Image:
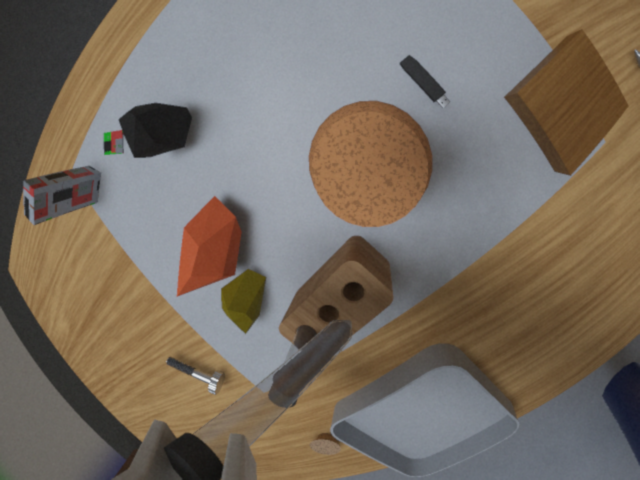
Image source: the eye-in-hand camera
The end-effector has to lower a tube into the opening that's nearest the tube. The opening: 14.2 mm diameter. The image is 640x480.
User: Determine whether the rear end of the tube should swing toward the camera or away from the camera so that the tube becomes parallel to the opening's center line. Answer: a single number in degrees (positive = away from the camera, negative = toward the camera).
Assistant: 8
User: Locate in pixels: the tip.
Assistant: (348, 322)
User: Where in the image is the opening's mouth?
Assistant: (353, 292)
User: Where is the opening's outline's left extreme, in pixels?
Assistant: (342, 291)
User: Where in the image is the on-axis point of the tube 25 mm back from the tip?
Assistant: (328, 343)
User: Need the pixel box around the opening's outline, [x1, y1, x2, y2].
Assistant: [342, 282, 364, 302]
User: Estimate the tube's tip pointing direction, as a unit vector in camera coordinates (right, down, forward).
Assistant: [0.45, -0.14, 0.88]
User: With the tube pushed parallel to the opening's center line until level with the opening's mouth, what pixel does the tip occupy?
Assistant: (353, 292)
